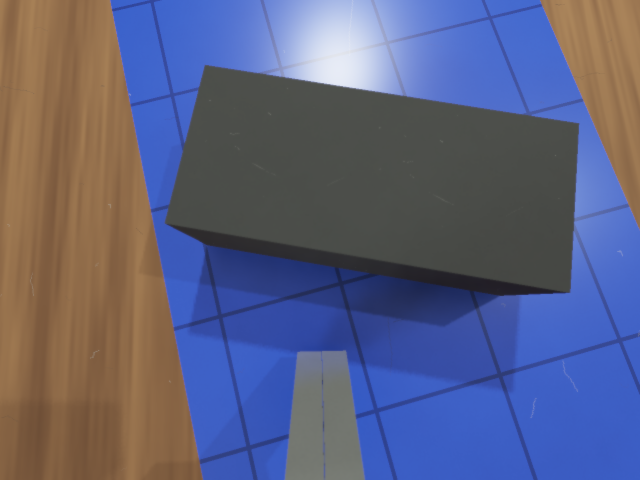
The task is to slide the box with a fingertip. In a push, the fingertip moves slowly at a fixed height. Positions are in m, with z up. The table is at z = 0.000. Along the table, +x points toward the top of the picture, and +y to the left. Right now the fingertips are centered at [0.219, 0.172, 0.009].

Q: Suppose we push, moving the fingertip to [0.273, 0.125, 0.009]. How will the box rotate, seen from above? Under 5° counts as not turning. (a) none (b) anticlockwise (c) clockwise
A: b
